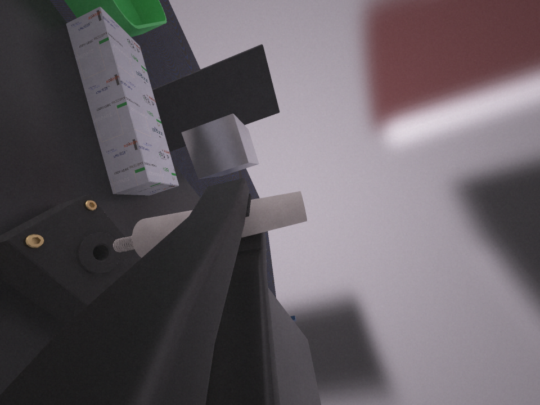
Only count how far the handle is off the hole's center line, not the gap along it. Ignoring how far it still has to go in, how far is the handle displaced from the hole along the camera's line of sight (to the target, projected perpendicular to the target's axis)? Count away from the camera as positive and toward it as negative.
+1.6 mm

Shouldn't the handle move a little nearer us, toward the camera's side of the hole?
Yes

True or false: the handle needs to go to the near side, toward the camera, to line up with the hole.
True

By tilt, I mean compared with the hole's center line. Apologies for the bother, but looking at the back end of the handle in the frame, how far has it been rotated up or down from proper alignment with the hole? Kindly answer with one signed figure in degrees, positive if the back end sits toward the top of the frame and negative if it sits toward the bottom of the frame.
-4°

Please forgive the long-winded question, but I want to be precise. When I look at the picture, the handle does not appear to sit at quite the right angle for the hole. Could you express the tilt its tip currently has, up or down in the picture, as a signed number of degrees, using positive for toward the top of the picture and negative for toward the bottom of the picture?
+4°

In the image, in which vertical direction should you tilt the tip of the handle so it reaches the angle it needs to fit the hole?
Down

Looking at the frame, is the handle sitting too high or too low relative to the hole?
Too high
